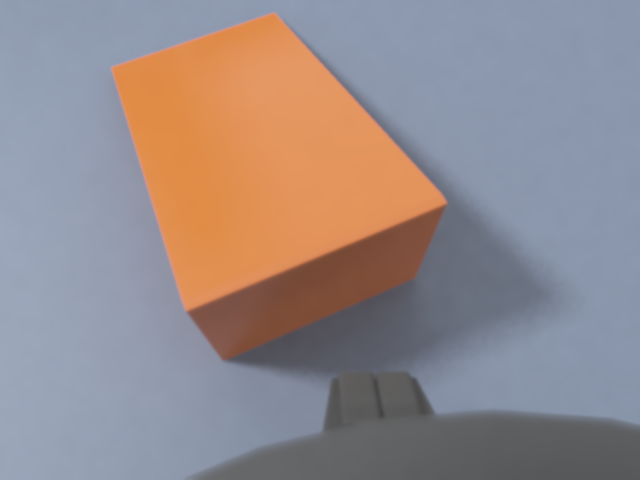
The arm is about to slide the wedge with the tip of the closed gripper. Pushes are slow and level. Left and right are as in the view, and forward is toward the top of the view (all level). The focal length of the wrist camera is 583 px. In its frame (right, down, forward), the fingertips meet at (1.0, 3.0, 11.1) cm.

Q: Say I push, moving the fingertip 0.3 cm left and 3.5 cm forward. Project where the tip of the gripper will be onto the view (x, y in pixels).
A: (354, 230)

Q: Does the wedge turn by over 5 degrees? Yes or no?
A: Yes
